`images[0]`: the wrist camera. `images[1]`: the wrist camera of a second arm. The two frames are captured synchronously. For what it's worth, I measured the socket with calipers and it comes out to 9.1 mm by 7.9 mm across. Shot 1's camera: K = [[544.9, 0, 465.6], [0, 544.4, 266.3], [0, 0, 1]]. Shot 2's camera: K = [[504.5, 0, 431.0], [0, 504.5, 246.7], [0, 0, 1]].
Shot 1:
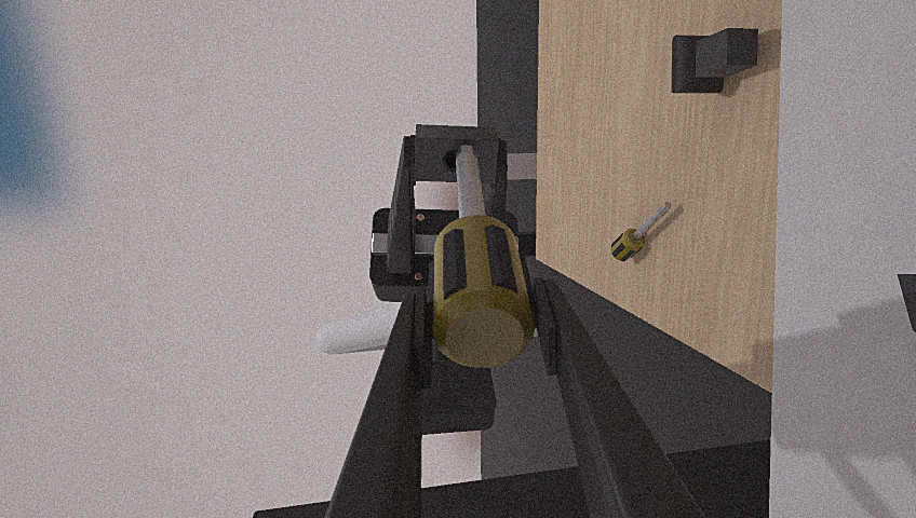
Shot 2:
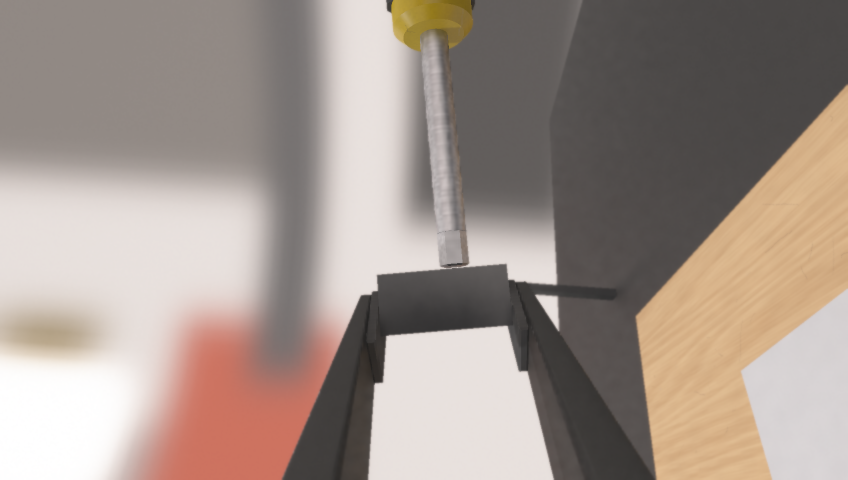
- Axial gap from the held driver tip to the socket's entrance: 1.9 mm
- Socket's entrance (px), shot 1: [454, 160]
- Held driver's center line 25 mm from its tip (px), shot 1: [468, 179]

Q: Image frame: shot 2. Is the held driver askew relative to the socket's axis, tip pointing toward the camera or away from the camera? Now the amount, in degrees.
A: Away, 1 degree
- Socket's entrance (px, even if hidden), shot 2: [439, 272]

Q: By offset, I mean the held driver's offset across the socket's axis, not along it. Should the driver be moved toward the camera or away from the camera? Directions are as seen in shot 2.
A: toward the camera

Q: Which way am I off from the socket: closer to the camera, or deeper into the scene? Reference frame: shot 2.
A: Deeper into the scene.
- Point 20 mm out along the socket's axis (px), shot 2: [433, 204]

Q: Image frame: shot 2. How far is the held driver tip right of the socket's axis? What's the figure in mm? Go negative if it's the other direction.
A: 4.5

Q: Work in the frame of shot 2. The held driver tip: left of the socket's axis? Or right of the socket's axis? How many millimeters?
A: Right, 4.5 mm
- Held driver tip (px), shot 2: [454, 266]
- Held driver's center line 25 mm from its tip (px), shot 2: [447, 183]
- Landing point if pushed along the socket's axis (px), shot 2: [455, 272]
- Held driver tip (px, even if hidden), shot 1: [466, 153]
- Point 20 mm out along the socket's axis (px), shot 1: [455, 180]
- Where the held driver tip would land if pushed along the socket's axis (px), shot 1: [465, 151]
